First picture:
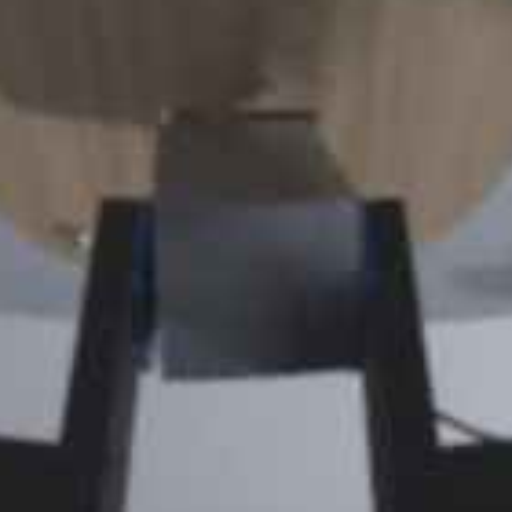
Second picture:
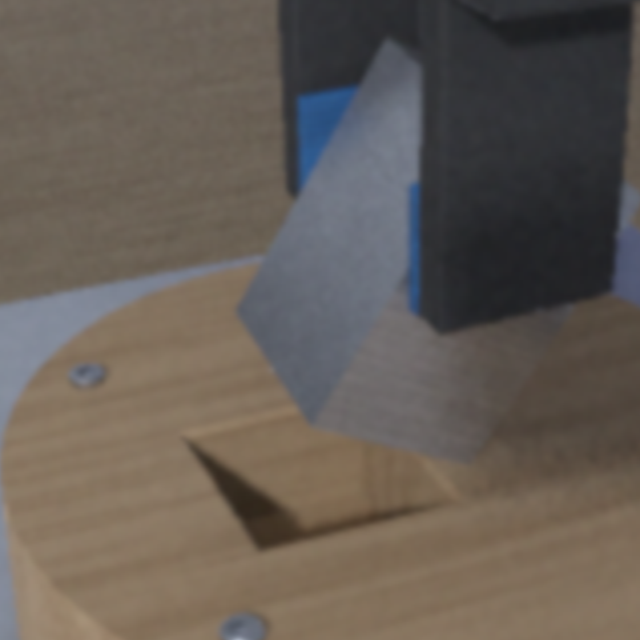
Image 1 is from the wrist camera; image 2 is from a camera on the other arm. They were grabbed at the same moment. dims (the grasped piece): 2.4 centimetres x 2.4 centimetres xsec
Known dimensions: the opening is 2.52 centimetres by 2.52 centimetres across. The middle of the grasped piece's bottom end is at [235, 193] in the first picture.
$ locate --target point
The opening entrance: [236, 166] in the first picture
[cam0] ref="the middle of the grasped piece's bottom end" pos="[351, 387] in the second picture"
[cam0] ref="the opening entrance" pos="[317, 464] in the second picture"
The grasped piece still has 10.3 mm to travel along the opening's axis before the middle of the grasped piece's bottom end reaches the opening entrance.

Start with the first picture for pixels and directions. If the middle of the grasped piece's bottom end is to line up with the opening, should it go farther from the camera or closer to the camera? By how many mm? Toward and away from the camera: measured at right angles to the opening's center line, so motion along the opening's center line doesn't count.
4.1 mm farther

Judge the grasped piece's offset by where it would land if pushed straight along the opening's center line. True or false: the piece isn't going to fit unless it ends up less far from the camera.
False

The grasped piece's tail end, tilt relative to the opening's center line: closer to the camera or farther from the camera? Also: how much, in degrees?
27° closer
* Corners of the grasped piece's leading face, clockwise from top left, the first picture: [155, 124], [310, 118], [311, 256], [161, 263]
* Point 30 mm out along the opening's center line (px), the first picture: [232, 306]
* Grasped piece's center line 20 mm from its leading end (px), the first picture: [246, 240]
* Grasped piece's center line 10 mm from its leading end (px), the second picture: [392, 320]
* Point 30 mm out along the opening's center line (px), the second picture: [324, 245]
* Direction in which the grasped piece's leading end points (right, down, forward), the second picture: [-0.41, 0.77, 0.49]
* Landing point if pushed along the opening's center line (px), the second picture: [348, 458]
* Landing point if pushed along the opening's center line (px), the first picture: [236, 149]
